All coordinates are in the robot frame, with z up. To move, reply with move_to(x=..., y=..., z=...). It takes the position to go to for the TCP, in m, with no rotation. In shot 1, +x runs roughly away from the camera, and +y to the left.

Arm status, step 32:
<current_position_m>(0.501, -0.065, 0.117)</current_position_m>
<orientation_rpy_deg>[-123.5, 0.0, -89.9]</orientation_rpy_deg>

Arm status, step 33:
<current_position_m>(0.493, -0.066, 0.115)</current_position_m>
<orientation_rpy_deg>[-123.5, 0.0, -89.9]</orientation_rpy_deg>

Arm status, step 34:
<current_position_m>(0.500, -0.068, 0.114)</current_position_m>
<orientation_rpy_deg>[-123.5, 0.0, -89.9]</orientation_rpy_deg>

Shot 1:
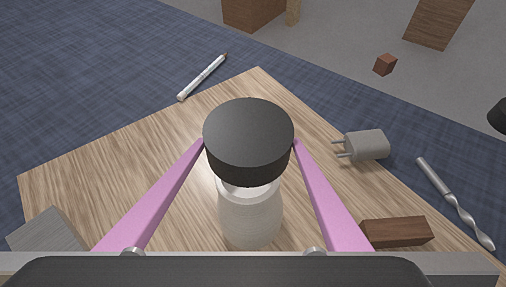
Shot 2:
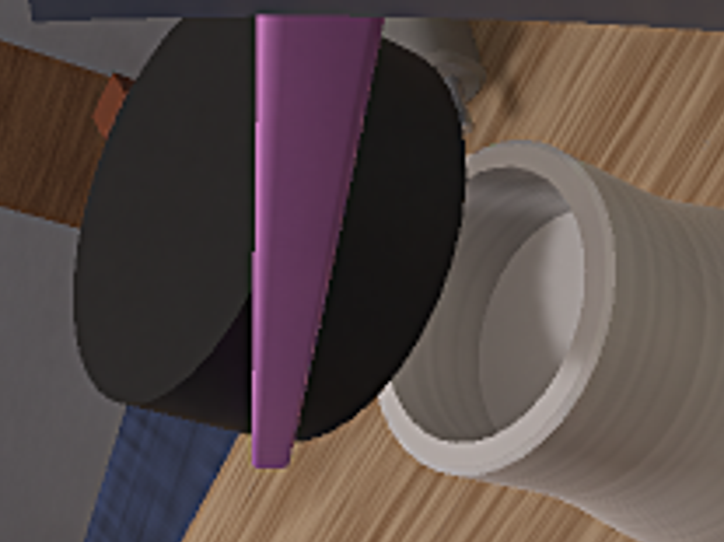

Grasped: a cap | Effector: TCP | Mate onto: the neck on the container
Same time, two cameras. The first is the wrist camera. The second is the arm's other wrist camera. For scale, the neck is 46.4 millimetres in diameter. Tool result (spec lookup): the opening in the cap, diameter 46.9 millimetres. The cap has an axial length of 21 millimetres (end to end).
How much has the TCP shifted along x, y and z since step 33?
(0.007, -0.002, -0.001)

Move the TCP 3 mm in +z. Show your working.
Now at (0.500, -0.068, 0.114)
Move by (0.000, 0.000, 0.003)
x: 0.500 + 0.000 = 0.500
y: -0.068 + 0.000 = -0.068
z: 0.114 + 0.003 = 0.117
=> move_to(x=0.500, y=-0.068, z=0.117)

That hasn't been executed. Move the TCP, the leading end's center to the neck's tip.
move_to(x=0.500, y=-0.066, z=0.088)
